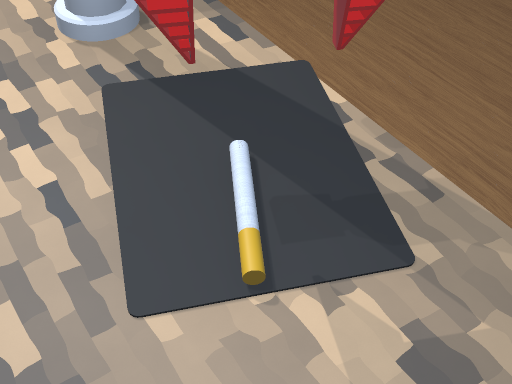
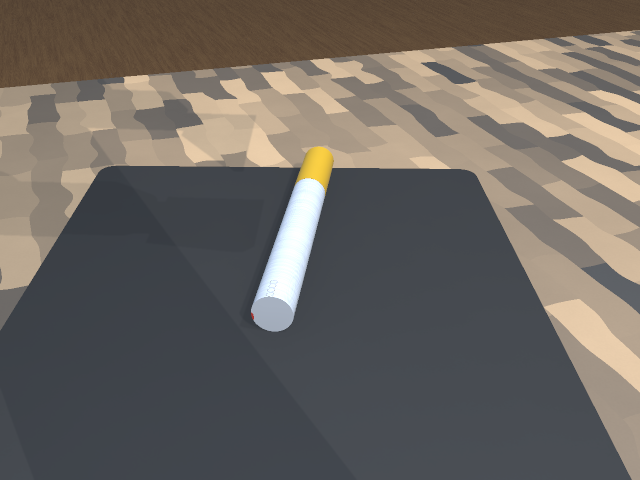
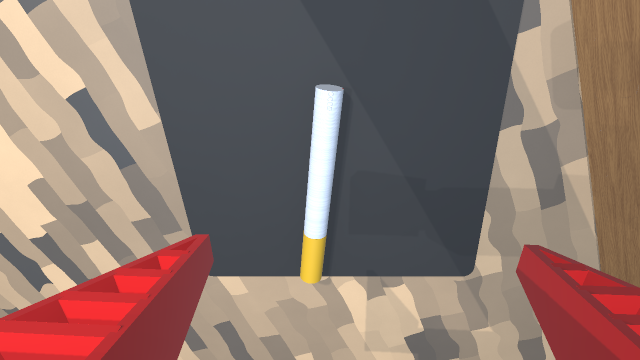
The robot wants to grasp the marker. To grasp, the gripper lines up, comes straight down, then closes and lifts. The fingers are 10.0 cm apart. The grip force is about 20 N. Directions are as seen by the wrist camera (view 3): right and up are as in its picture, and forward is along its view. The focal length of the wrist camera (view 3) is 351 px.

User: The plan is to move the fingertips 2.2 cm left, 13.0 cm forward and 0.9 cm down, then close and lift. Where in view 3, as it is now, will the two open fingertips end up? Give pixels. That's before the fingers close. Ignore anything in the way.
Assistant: [237, 224] and [380, 229]

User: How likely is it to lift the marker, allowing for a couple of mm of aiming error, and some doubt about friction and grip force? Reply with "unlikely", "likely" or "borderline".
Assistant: likely
